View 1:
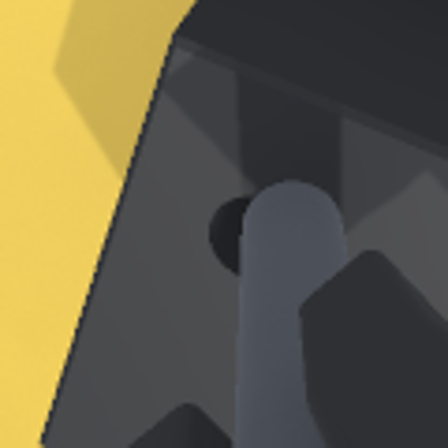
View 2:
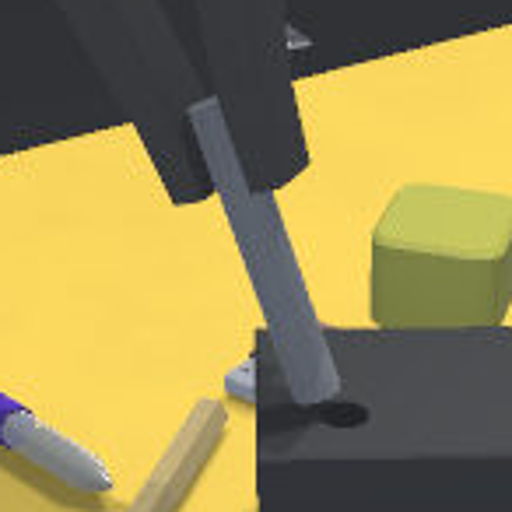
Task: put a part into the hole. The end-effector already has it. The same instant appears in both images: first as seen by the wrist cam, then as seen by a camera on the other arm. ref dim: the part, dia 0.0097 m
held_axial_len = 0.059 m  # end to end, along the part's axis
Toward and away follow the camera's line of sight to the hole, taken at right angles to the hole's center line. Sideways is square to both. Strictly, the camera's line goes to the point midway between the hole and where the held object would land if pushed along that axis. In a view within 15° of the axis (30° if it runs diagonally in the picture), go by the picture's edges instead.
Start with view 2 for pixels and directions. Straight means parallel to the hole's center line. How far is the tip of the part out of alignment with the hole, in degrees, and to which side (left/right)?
18 degrees, right

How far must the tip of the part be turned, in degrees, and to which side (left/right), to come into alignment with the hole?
18 degrees, left
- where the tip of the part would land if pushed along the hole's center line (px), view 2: (317, 407)

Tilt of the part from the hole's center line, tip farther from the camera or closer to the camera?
closer
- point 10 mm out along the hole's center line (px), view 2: (344, 371)

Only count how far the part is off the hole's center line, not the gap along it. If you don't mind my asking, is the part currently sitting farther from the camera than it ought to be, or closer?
farther
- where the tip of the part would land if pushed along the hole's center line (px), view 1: (300, 211)
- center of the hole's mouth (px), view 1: (256, 239)
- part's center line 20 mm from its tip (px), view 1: (296, 302)
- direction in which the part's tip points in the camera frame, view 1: [0.00, -0.21, 0.98]
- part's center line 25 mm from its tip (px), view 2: (275, 276)
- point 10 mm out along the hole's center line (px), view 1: (230, 295)
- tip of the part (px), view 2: (317, 392)
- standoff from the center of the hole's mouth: 3.4 mm
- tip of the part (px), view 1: (292, 229)
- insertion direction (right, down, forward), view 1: [0.25, -0.43, 0.87]
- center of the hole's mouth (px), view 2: (344, 415)
